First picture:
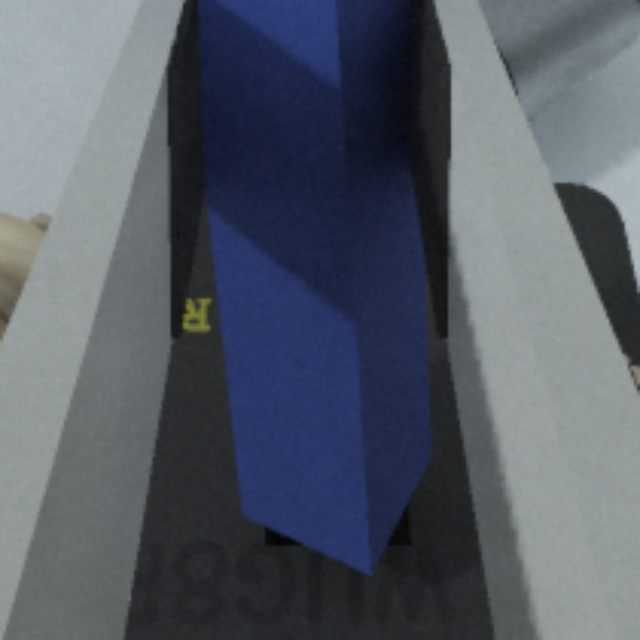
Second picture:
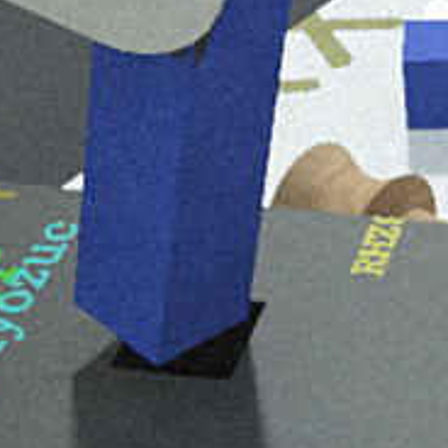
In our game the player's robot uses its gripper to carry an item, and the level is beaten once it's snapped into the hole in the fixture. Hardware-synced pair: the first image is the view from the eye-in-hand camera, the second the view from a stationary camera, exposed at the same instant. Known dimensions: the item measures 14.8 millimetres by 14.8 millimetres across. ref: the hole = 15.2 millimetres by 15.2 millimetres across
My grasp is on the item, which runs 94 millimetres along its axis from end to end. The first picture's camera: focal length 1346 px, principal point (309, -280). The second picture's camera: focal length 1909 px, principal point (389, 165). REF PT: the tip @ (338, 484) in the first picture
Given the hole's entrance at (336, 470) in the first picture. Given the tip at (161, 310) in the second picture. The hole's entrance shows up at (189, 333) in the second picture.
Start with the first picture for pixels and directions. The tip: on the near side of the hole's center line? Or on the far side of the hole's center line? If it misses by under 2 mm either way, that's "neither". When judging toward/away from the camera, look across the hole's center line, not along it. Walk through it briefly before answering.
The first picture: tip at (338, 484), hole at (336, 470)
The second picture: tip at (161, 310), hole at (189, 333)
Let g be the gap along the axis, d the offset away from the first picture's camera, and s the offset to the right in the first picture
s ≈ 0.3 mm
In the first picture it looks -1.3 mm out along the axis: 0.45 g + 0.89 d = -1.3
In the second picture it looks 3.4 mm out along the axis: 0.79 g - 0.28 d - 0.55 s = 3.4
Solving: g = 3.4 mm, d = -3.2 mm
Answer: near side
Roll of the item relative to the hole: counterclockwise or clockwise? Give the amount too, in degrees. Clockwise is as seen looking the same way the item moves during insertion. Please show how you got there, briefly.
Across its tip, its midline runs from (277, 457) to (402, 512)
Matched to the hole, that would run from (268, 487) to (409, 482)
So it's rolled about 28° clockwise
Answer: clockwise, 28°
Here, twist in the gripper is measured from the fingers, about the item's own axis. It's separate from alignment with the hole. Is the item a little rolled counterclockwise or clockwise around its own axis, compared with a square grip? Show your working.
Across its tip, its midline runs from (277, 457) to (402, 512)
Square in the fingers, that would run from (268, 487) to (408, 481)
So it's rolled about 28° clockwise
Answer: clockwise
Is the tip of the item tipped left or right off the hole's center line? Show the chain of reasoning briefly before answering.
Tip at (338, 484)
50 mm back along its center line: (310, 98)
If it were straight, that would be at (345, 185)
The difference has a component of 38.9 px left
At about 11.38 px/mm, that's 38.9 / 11.38 = 3.4 mm
Its upper end leans asin(3.4 / 50) = 4° that way, so its tip points right
Answer: right
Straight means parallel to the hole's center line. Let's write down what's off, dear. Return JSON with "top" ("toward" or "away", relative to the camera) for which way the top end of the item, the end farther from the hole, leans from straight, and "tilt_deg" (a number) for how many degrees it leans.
{"top": "away", "tilt_deg": 12}
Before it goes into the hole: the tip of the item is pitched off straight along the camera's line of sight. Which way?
Toward the lens
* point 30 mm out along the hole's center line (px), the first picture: (340, 311)
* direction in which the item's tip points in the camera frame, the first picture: [0.06, 0.92, 0.38]
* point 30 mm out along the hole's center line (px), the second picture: (156, 126)
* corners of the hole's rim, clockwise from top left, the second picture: (151, 289), (267, 301), (229, 381), (108, 367)
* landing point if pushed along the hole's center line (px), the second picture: (164, 331)
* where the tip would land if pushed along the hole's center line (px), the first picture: (338, 500)
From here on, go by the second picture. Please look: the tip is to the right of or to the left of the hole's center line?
left
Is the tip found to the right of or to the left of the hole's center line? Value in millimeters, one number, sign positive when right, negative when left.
-2.9
